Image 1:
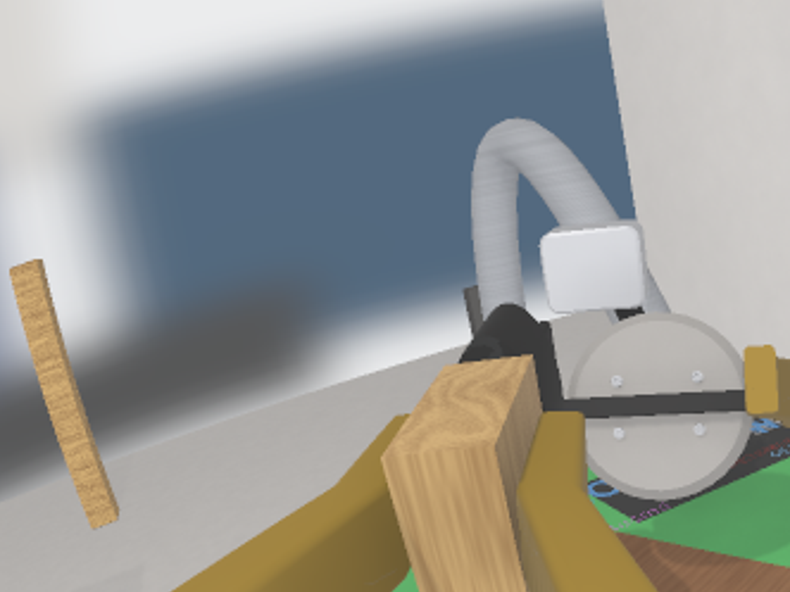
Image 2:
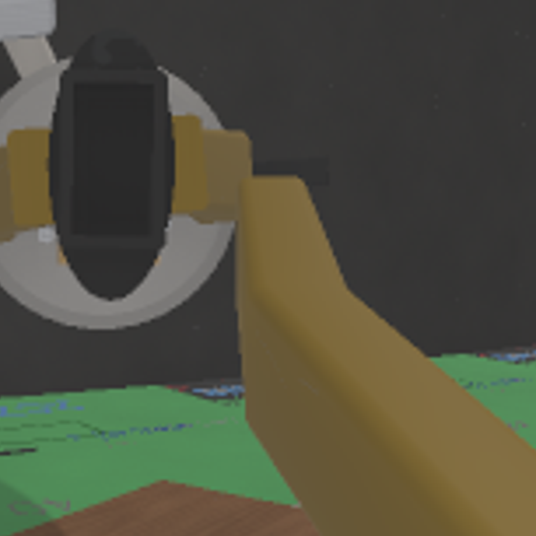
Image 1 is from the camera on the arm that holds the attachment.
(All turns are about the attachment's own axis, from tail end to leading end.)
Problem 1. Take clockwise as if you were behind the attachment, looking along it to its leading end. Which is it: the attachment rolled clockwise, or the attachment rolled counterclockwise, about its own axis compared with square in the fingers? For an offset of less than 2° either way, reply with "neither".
counterclockwise

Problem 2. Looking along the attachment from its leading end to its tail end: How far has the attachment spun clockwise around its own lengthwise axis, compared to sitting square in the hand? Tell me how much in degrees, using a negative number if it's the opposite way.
+6

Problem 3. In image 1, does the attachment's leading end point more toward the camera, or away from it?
away
